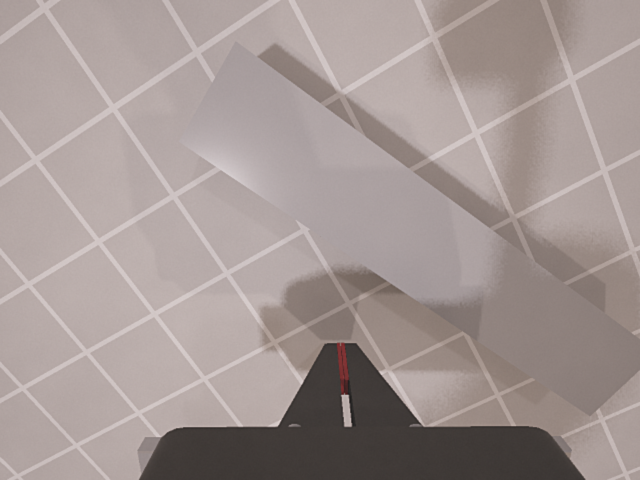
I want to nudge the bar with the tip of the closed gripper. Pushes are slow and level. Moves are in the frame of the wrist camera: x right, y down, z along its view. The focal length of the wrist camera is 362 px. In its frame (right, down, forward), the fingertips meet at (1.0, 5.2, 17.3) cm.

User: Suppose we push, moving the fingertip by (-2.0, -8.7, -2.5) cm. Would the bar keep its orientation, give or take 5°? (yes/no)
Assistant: no
